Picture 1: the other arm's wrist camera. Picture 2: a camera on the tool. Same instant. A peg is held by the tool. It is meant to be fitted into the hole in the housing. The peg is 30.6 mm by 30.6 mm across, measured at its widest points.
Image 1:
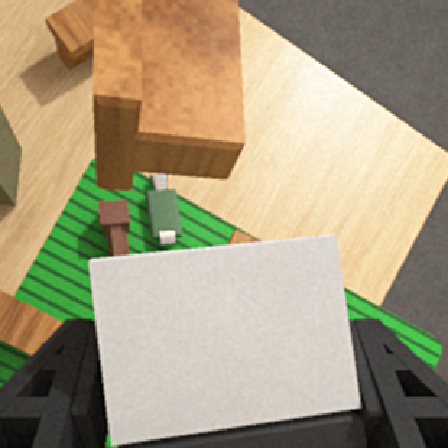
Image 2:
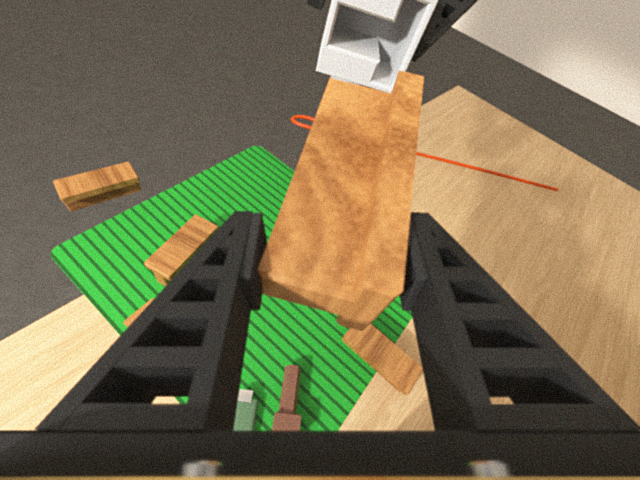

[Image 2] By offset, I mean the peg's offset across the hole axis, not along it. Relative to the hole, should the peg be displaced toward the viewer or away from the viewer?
Toward the viewer
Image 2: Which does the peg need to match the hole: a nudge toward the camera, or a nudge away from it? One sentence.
It needs a nudge toward the camera.
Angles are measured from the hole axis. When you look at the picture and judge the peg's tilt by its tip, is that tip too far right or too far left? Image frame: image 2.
The tip is too far right.
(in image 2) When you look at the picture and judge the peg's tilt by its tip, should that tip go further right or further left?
The tip should go further left.
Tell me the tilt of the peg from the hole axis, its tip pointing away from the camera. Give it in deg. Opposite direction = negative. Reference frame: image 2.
-4
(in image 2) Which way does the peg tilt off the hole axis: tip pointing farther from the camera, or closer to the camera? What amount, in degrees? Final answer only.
4° closer
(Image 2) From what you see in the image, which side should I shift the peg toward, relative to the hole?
The right
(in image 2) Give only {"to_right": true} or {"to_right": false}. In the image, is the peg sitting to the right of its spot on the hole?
{"to_right": false}
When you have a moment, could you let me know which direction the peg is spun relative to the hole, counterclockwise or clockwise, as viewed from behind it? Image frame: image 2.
Counterclockwise
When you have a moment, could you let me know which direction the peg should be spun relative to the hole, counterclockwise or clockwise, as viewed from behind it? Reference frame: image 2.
Clockwise
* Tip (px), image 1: (168, 159)
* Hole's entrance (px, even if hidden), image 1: (202, 272)
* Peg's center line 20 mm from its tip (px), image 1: (166, 78)
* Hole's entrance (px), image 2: (371, 38)
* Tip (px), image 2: (367, 103)
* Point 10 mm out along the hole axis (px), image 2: (372, 48)
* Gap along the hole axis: 27 mm
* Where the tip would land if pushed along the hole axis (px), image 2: (366, 70)
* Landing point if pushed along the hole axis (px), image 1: (184, 285)
